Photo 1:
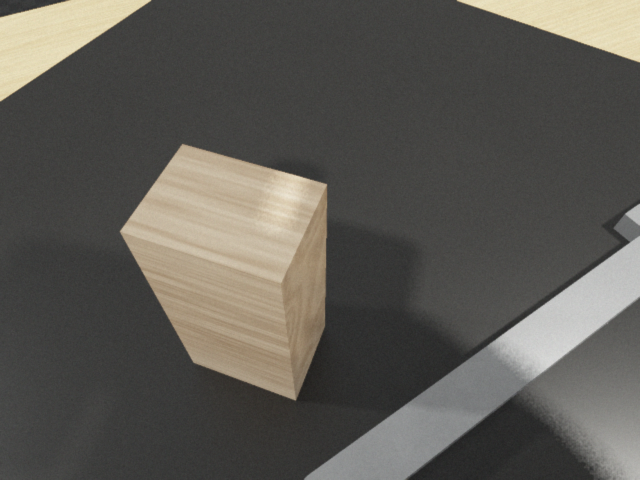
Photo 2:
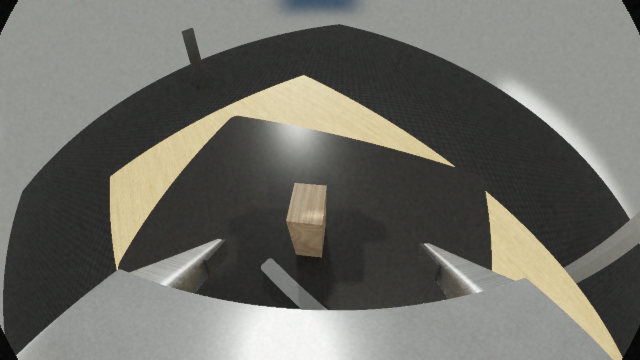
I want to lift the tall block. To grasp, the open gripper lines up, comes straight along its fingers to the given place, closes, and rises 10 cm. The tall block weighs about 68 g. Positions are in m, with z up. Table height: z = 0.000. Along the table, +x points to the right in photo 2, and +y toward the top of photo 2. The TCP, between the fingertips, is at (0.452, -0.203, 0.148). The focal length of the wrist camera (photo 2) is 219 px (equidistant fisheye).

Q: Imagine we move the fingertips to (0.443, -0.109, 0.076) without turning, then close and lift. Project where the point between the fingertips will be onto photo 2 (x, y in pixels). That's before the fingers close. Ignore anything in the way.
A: (313, 188)

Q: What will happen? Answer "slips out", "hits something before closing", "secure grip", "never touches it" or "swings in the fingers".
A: secure grip

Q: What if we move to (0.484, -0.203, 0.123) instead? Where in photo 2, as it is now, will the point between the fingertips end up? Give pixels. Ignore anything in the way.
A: (375, 265)

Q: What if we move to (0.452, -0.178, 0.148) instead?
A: (323, 210)
